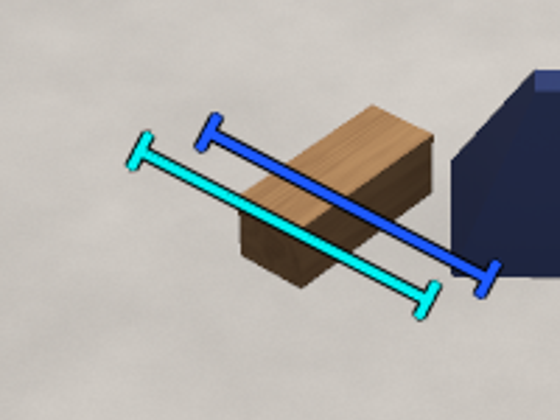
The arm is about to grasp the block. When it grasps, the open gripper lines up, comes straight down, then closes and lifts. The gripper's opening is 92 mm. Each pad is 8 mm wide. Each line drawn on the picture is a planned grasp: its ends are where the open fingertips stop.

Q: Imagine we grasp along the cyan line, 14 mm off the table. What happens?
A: It's held firmly, and lifts cleanly.
